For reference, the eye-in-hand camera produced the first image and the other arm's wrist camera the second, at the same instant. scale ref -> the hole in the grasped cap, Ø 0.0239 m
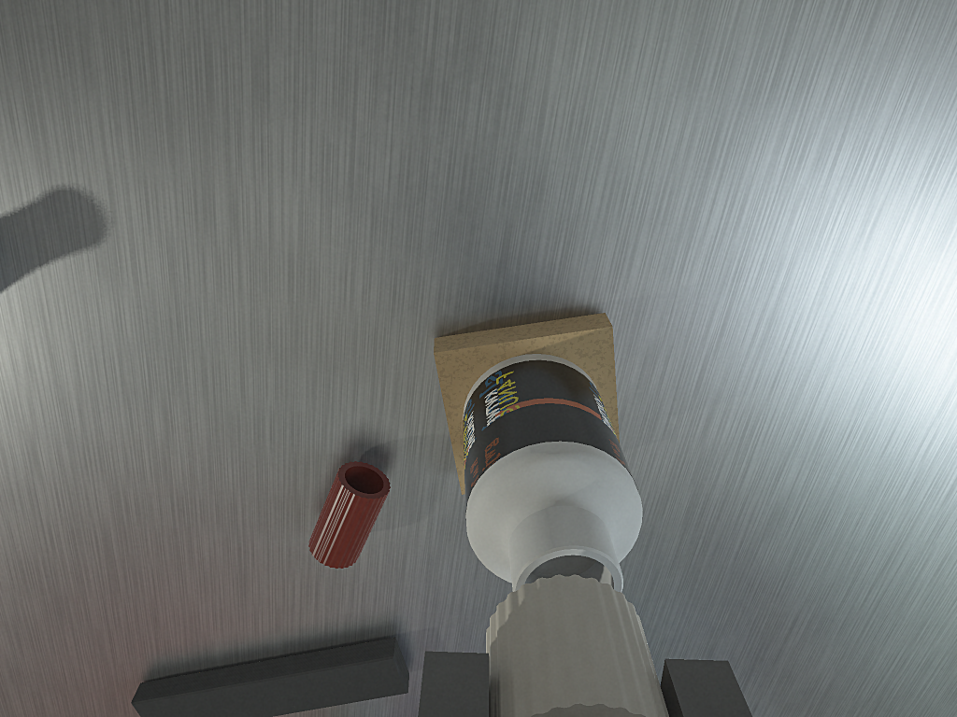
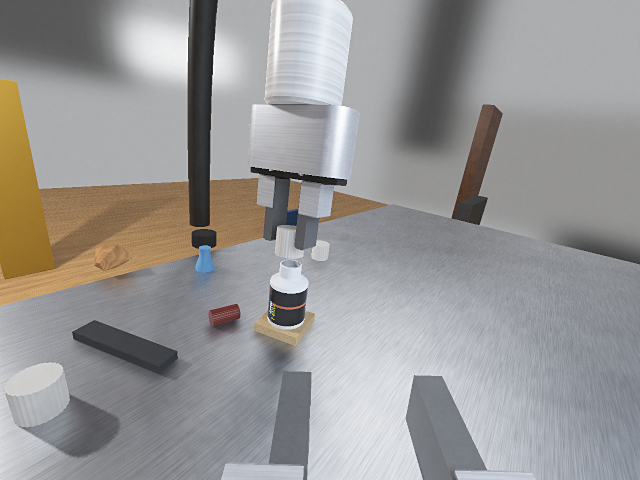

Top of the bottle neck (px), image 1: (568, 589)
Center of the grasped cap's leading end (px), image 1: (563, 637)
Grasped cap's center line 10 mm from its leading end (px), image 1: (570, 681)
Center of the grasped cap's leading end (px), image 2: (289, 254)
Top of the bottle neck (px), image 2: (291, 263)
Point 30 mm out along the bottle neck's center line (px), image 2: (293, 236)
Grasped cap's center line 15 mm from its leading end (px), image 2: (290, 240)
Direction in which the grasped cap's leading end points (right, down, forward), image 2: [-0.12, 0.97, 0.23]
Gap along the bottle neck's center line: 10 mm
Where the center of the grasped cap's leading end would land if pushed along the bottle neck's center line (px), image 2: (288, 263)
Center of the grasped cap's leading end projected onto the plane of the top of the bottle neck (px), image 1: (556, 595)
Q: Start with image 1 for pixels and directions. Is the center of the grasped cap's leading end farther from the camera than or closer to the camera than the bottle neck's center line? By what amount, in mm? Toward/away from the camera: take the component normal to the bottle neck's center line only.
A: 1 mm farther
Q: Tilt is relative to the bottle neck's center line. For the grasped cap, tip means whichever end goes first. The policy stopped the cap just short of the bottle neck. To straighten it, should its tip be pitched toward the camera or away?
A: Its tip should be pitched toward the camera.
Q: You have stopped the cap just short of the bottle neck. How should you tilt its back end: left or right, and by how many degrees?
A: Right, 2°
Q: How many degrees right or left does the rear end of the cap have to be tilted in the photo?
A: 2° right.
